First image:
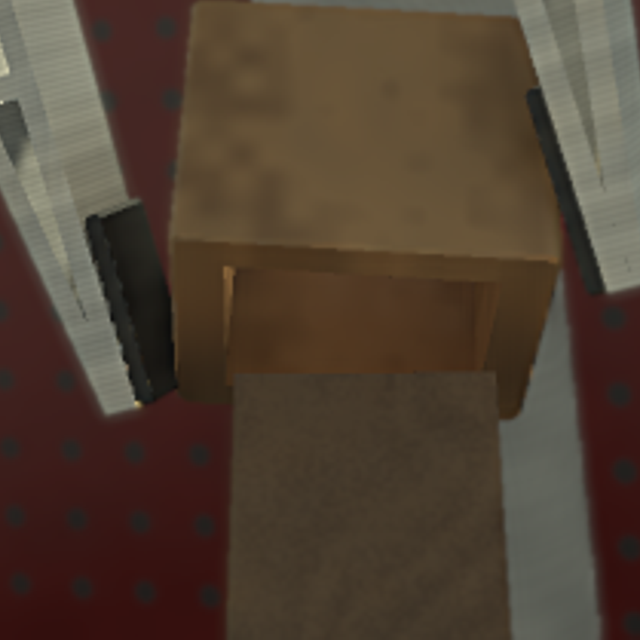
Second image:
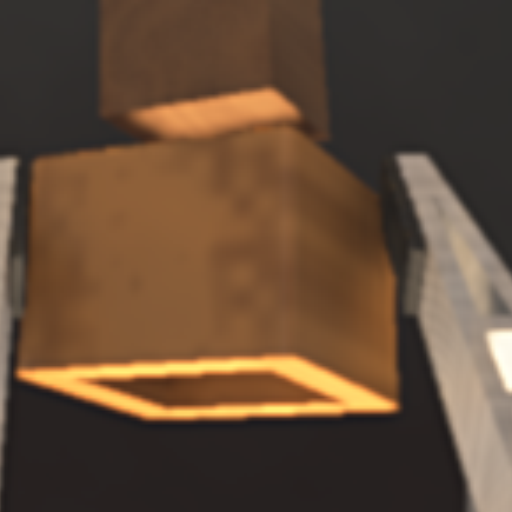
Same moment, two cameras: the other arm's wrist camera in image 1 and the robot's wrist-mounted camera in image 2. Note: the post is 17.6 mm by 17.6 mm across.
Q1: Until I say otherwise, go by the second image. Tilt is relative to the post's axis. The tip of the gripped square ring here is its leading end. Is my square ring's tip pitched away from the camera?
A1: Yes.

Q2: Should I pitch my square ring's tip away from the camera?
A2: No.

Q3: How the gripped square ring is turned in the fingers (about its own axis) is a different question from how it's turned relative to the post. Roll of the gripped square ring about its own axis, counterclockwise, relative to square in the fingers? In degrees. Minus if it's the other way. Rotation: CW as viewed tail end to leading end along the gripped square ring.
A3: +29

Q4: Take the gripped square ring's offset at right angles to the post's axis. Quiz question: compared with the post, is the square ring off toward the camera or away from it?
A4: Toward it

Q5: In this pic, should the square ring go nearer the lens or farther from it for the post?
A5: Farther

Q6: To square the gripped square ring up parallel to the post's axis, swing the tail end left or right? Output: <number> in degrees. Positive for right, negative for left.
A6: +3

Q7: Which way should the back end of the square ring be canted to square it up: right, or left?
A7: It should be canted right.

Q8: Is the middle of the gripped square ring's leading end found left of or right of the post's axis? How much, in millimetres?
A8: left, 0.3 mm

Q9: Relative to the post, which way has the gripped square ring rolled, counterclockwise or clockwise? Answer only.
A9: counterclockwise
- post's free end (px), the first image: (365, 432)
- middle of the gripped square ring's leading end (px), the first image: (356, 336)
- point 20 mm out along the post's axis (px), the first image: (362, 192)
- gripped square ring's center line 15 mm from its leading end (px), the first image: (362, 156)
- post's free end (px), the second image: (218, 128)
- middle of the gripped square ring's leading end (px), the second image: (217, 182)
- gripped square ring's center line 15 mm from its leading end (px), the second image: (215, 340)
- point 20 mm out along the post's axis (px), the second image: (227, 332)
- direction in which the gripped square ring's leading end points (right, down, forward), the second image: [0.04, -0.90, 0.44]
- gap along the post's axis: 6.2 mm
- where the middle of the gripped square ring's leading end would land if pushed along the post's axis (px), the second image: (215, 120)
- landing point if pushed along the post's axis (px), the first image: (357, 417)
